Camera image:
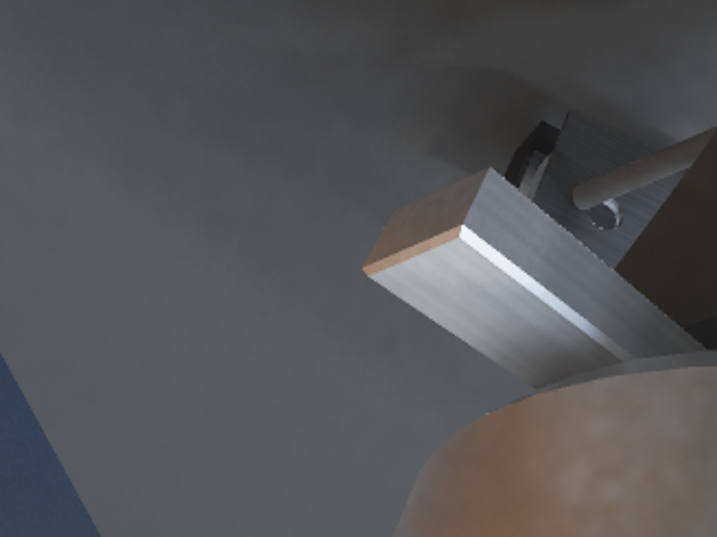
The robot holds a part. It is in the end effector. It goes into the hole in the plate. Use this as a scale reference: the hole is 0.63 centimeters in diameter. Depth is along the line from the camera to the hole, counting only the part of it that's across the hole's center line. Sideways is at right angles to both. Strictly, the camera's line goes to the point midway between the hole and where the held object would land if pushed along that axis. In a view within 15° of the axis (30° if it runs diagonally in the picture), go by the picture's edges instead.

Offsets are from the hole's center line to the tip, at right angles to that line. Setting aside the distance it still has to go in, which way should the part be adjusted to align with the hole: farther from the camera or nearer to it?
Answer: Farther
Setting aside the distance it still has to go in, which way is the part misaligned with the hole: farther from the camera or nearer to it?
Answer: Nearer
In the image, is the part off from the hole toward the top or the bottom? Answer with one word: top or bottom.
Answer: top
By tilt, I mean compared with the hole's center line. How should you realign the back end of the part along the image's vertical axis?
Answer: Tilt it up
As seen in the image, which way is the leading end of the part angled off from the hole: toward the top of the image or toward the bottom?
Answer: top
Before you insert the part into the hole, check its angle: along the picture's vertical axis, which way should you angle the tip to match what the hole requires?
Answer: Down
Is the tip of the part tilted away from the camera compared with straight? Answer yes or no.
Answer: no
